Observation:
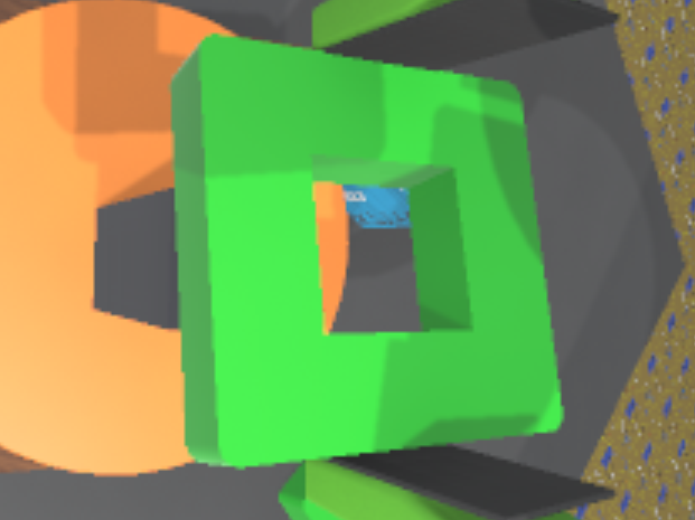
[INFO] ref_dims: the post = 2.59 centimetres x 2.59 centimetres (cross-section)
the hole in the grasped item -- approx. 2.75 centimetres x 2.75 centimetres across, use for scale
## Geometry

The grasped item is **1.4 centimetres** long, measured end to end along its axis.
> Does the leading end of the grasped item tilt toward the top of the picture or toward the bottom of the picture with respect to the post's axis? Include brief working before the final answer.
Leading end at [349, 261]
10 mm back along its center line: [381, 249]
If it were straight, that would be at [381, 261]
The difference has a component of 11.7 px toward the top of the picture
At about 6.2 px/mm, that's 11.7 / 6.2 = 1.9 mm
Its rear end leans asin(1.9 / 10) = 11° that way, so its leading end points toward the bottom of the picture
Answer: down

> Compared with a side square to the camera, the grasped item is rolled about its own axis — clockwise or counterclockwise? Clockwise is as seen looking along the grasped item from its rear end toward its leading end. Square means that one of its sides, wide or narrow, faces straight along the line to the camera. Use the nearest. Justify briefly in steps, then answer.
Across its leading end, its midline runs from [335, 91] to [365, 445]
Square to the camera, that would run from [288, 93] to [411, 431]
So it's rolled about 18° clockwise
Answer: clockwise

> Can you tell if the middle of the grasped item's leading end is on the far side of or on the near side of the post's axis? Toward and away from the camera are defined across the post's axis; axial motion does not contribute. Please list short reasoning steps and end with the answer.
Leading end at [349, 261], post at [236, 260]
Gap along the axis ≈ 21.1 mm
Pushed straight on, it lands at [294, 260]
Its miss has a component of 58.4 px to the far side
Scale that way ≈ 4.71 px/mm
Offset = 58.4 / 4.71 = 12.4 mm
Answer: far side

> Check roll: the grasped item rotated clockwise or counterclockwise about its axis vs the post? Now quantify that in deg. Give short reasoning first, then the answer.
Across its leading end, its midline runs from [335, 91] to [365, 445]
Matched to the post, that would run from [336, 92] to [363, 445]
So it's rolled about 1° counterclockwise
Answer: counterclockwise, 1°

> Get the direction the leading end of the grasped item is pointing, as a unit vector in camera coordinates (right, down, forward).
[-0.46, 0.20, 0.87]

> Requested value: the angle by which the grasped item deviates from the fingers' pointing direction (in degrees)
13°
